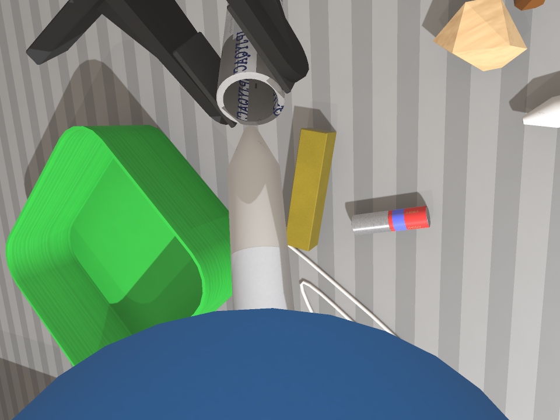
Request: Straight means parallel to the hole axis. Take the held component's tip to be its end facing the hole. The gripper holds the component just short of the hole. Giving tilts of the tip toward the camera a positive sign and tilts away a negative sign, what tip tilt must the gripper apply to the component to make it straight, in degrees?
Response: -11°

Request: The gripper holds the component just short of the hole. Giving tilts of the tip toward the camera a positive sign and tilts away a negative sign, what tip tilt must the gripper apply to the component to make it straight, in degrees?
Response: -11°

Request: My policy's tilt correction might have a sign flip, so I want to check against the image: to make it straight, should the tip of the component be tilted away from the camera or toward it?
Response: The tip should be tilted away from the camera.

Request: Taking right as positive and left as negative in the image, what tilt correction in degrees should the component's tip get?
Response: 6°

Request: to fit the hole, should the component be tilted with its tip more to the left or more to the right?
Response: right

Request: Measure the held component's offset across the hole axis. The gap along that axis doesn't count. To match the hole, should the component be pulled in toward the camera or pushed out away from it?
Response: Pulled in

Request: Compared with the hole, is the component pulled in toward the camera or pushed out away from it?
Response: Pushed out
